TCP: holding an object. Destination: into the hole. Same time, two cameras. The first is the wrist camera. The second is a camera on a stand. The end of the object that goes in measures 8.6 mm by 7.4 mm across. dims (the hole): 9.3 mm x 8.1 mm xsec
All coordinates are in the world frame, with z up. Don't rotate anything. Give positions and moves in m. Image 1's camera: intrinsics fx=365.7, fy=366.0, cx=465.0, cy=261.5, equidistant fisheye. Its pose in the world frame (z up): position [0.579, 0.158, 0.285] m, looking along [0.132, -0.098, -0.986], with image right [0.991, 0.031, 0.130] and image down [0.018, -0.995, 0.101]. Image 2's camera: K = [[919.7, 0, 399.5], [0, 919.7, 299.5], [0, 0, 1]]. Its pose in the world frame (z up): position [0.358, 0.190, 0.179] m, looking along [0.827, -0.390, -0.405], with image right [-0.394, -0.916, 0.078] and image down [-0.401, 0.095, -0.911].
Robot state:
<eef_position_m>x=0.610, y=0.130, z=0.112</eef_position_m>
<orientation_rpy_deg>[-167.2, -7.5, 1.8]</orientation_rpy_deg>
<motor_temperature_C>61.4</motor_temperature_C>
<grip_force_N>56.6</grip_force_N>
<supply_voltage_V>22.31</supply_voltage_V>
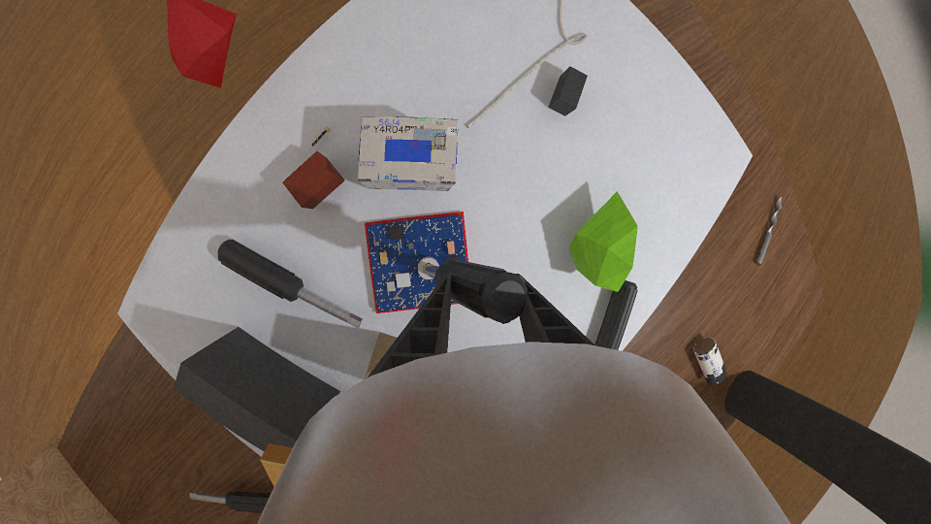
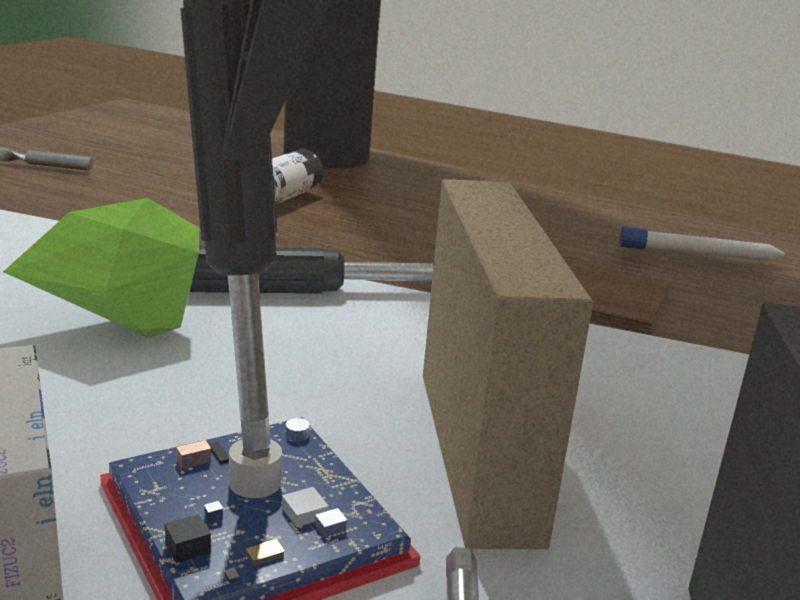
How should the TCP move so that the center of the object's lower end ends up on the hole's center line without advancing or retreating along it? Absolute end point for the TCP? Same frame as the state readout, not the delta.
x=0.611, y=0.130, z=0.112
